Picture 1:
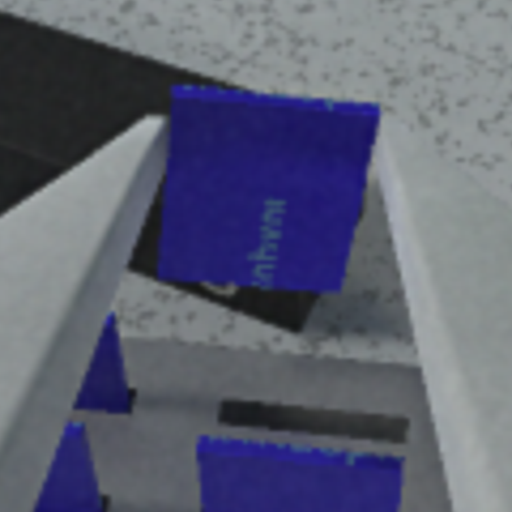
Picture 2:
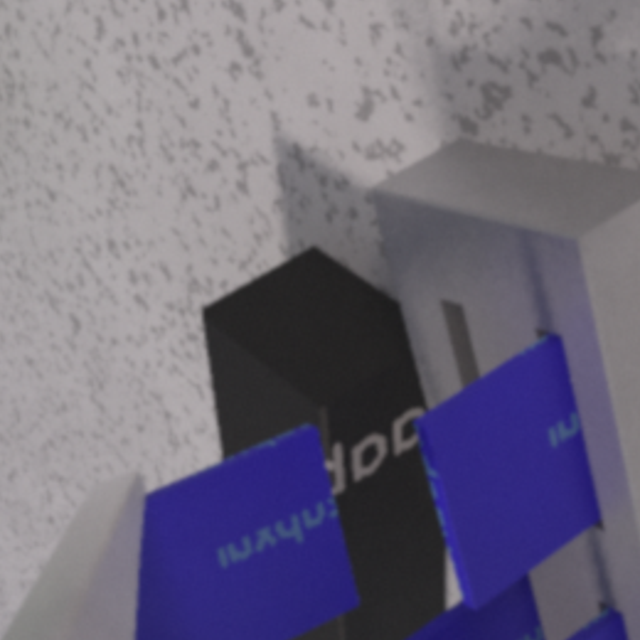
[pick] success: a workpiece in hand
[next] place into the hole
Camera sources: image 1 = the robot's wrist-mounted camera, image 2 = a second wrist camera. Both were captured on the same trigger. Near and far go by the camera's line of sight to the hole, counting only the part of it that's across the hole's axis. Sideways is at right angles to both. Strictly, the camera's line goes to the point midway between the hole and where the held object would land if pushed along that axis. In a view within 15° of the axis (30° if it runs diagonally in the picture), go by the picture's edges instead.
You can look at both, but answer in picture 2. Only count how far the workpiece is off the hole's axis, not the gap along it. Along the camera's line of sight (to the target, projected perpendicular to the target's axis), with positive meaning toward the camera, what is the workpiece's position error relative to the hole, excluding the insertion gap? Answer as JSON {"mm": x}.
{"mm": -12.2}

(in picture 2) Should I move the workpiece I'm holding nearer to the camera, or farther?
I should move it nearer.

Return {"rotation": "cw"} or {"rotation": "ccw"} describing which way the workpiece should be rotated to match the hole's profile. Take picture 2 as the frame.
{"rotation": "cw"}

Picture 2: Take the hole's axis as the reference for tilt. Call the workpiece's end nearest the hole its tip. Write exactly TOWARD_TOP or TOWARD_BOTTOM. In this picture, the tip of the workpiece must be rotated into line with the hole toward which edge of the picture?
TOWARD_TOP

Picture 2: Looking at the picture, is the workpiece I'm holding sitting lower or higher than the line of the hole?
lower

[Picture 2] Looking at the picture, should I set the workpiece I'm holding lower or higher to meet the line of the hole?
higher
